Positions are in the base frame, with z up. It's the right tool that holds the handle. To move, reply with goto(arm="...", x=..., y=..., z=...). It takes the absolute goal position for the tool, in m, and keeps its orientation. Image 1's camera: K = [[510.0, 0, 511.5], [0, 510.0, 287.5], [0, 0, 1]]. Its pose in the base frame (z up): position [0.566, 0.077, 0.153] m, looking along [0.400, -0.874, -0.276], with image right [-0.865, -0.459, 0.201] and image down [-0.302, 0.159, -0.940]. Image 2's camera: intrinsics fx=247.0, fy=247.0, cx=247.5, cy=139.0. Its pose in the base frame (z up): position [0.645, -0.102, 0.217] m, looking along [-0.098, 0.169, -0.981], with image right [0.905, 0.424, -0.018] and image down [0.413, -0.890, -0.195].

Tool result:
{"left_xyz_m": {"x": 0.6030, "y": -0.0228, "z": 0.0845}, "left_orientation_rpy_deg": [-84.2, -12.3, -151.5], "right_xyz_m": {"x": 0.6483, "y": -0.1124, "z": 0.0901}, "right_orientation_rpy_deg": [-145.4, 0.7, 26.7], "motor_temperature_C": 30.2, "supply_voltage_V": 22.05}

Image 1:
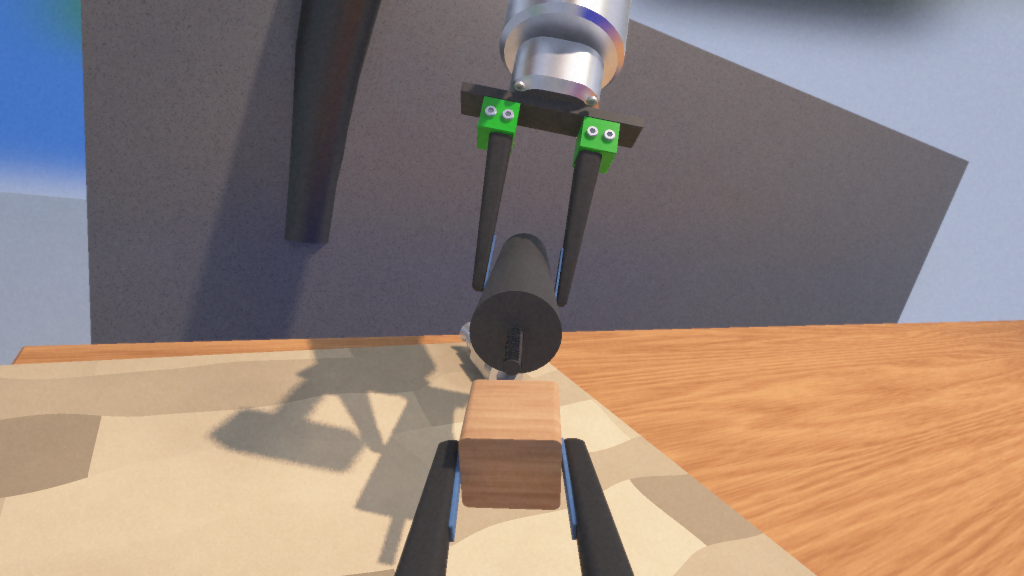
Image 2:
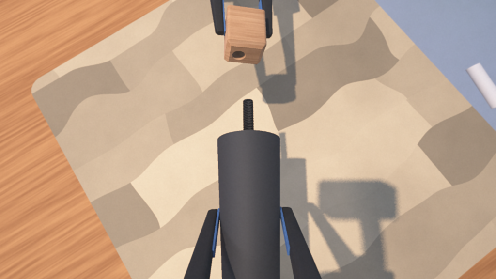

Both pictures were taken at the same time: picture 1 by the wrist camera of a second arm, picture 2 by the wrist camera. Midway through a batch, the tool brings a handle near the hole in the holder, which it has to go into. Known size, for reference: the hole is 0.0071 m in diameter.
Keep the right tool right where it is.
goto(arm="right", x=0.6483, y=-0.1124, z=0.0901)

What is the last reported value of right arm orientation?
[-145.4, 0.7, 26.7]
